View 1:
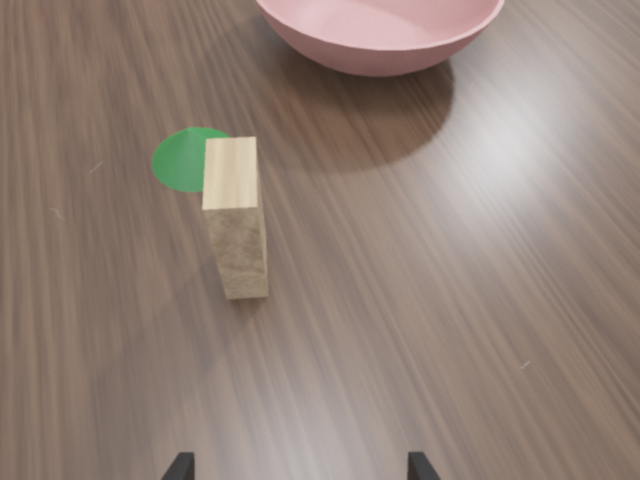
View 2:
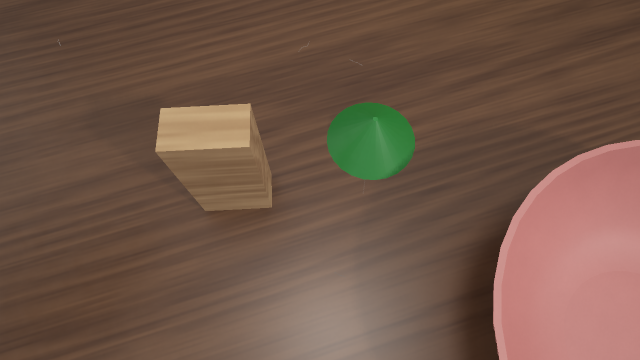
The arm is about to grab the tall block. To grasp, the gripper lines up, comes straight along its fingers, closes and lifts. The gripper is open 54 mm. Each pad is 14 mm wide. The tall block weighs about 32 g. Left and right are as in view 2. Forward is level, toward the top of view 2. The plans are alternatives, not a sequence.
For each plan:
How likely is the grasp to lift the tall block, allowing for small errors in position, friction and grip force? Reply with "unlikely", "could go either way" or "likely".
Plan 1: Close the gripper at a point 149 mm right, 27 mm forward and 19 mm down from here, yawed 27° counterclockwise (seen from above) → unlikely
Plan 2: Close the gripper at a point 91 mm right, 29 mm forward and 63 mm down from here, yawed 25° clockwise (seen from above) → unlikely
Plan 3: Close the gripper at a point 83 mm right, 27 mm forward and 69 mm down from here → unlikely
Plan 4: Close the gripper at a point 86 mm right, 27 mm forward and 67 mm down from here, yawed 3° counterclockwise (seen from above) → unlikely
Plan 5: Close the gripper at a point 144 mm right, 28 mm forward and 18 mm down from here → could go either way
